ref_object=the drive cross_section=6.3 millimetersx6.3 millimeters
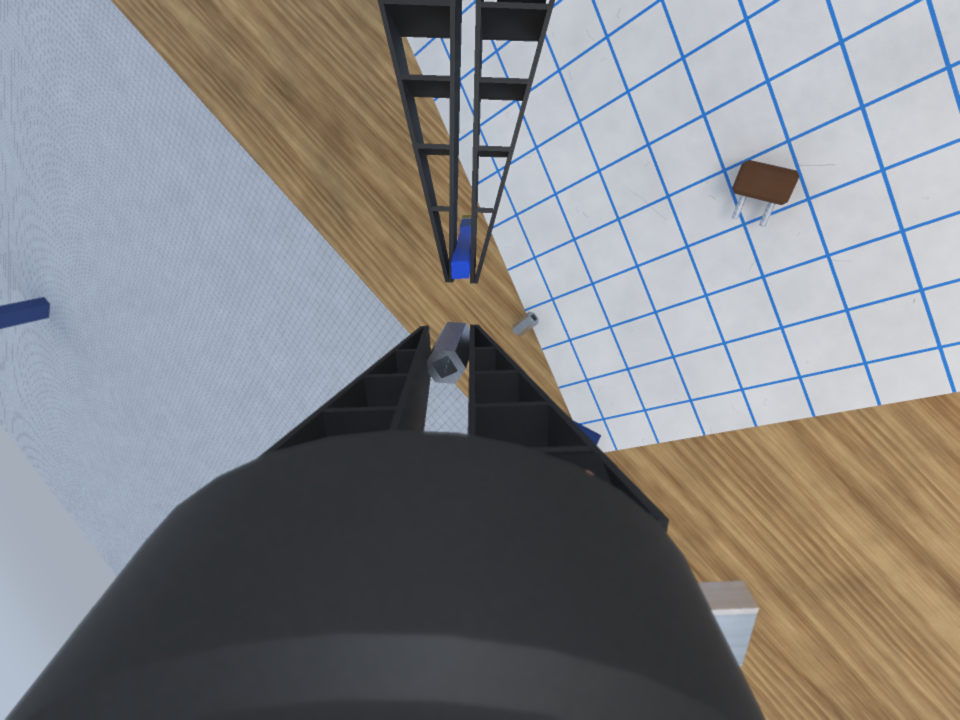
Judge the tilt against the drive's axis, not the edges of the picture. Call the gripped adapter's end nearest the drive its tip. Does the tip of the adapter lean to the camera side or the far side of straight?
It leans to the camera side, by 3.7°.
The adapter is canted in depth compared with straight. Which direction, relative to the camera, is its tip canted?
Toward the camera
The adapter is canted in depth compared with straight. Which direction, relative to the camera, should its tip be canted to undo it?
Away from the camera
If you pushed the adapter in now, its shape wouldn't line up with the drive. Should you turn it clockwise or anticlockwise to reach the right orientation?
Turn it clockwise.
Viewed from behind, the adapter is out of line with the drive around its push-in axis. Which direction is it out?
Counterclockwise
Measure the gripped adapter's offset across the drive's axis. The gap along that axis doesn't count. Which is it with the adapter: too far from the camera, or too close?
Too far from the camera, 25.3 mm.
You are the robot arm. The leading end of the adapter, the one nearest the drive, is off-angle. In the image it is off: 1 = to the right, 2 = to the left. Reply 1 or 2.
1
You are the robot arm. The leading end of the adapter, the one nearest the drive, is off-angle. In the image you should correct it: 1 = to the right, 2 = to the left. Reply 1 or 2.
2
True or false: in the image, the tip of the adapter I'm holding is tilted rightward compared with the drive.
True
